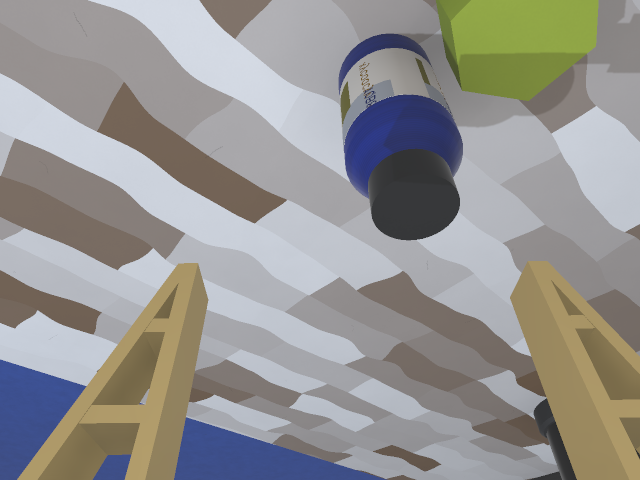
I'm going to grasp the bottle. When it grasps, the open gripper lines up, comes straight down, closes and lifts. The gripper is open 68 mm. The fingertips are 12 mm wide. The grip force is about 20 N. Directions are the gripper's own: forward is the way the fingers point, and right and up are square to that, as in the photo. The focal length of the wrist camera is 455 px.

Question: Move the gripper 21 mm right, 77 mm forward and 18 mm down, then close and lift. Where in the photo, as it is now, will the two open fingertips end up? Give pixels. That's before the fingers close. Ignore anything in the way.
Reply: (307, 149) and (494, 148)

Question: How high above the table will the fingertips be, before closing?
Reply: 57 mm

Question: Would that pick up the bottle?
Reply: Yes

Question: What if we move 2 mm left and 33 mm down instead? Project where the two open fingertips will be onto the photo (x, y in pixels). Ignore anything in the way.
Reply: (218, 362) and (472, 359)

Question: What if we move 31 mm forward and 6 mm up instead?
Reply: (219, 172) and (486, 170)
